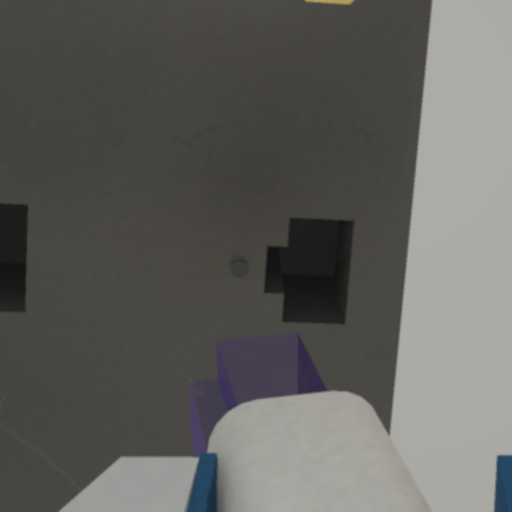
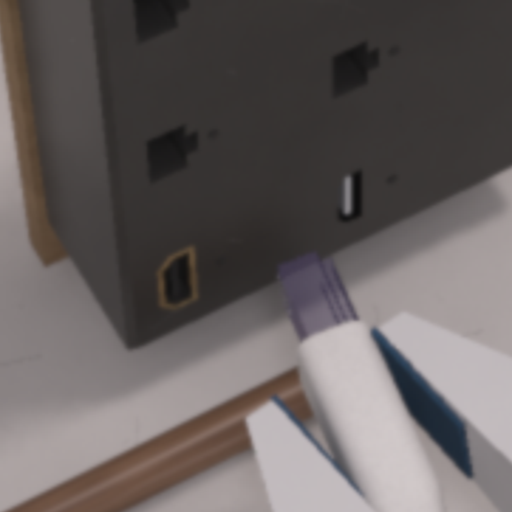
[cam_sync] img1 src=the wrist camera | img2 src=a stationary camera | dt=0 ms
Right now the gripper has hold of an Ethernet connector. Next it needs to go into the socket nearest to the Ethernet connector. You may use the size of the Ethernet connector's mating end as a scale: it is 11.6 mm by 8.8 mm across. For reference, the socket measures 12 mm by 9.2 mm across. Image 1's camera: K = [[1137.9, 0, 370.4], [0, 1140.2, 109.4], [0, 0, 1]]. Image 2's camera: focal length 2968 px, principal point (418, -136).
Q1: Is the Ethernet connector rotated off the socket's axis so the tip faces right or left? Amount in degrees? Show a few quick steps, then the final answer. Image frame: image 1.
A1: Tip at (257, 401)
10 mm back along its center line: (280, 463)
If it were straight, that would be at (259, 464)
The difference has a component of 20.6 px right
At about 13.73 px/mm, that's 20.6 / 13.73 = 1.5 mm
Its back end leans asin(1.5 / 10) = 9° that way, so its tip points left
Answer: left, 9°
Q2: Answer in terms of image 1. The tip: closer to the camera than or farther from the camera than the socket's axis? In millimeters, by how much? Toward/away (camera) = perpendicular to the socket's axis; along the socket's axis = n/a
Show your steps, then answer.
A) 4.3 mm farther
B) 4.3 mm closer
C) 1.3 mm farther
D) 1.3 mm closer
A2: Image 1: tip at (257, 401), socket at (317, 271)
Image 2: tip at (299, 276), socket at (167, 154)
Let g be the gap along the axis, d the offset away from image 1's camera, and s the offset to the right in image 1
s ≈ -6.9 mm
In image 1 it looks 9.3 mm out along the axis: 0.35 g + 0.93 d + 0.07 s = 9.3
In image 2 it looks 27.8 mm out along the axis: 0.85 g - 0.53 d - 0.06 s = 27.8
Solving: g = 31.4 mm, d = -1.3 mm
Answer: D
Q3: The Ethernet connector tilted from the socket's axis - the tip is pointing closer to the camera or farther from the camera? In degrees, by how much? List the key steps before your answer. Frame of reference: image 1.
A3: If it were straight, the Ethernet connector would be seen about 27° from end-on
It's seen about 28° from end-on
Its back end leans 28 - 27 = 1° farther from the camera, so its tip points closer to the camera
Answer: closer, 1°
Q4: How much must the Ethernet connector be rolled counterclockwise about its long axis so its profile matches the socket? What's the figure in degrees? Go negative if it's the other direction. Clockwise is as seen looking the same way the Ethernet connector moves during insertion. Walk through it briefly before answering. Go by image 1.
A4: Across its tip, its midline runs from (203, 407) to (310, 395)
Matched to the socket, that would run from (203, 403) to (310, 399)
So it's rolled about 4° counterclockwise
Answer: -4
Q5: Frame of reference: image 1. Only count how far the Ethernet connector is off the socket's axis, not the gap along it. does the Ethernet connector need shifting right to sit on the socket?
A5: yes
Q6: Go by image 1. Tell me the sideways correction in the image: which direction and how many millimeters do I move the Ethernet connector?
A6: Right, 6.9 mm
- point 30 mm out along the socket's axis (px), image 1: (341, 397)
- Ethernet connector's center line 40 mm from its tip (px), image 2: (393, 486)
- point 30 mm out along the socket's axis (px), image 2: (255, 288)
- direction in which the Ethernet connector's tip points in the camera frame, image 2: [-0.38, -0.71, 0.60]
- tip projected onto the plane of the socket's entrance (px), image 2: (205, 137)
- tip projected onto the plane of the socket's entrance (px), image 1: (253, 267)
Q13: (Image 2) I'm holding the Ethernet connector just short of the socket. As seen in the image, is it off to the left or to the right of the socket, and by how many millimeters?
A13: To the right, 6.7 mm
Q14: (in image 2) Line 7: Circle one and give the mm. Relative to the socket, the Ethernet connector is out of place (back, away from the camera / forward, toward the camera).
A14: Back, away from the camera, 2.2 mm
